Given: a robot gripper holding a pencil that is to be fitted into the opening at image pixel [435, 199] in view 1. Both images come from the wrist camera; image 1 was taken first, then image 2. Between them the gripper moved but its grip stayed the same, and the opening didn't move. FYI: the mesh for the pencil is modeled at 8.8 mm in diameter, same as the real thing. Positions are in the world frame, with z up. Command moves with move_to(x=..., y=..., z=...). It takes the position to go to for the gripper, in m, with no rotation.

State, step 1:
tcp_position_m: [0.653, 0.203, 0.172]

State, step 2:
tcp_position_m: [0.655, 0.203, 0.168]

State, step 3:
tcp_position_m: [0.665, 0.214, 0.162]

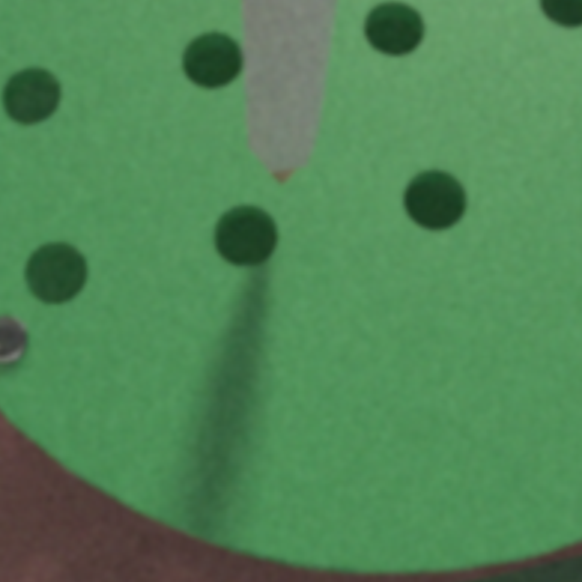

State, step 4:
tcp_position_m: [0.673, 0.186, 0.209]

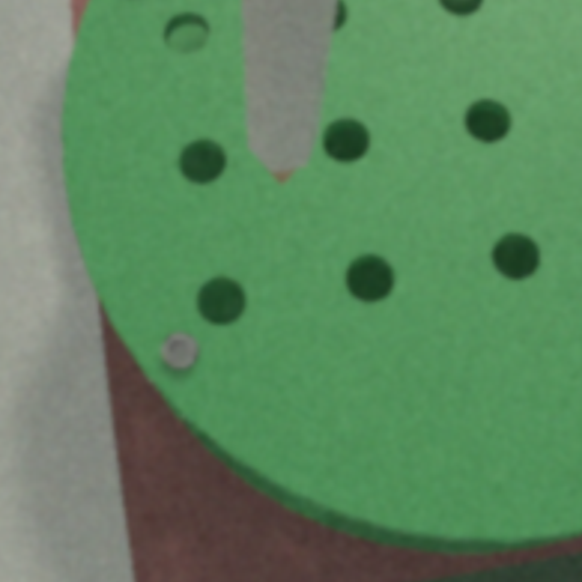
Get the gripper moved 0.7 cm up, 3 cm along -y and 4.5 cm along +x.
move_to(x=0.718, y=0.156, z=0.216)
